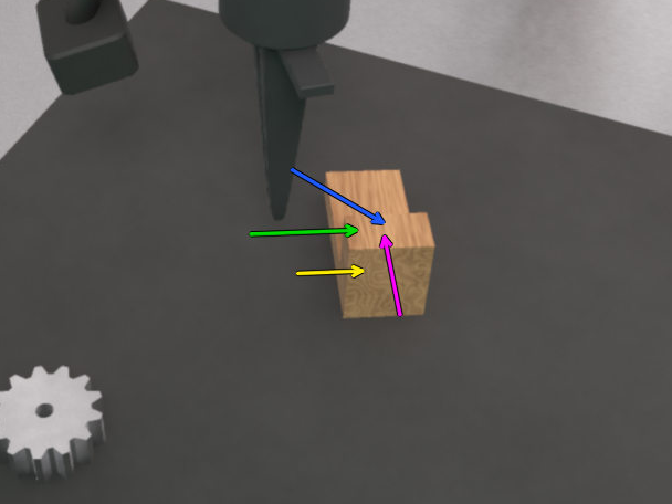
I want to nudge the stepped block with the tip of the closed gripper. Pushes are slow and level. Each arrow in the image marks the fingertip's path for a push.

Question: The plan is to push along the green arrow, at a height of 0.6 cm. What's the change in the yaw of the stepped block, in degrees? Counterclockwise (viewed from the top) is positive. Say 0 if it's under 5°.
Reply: -19
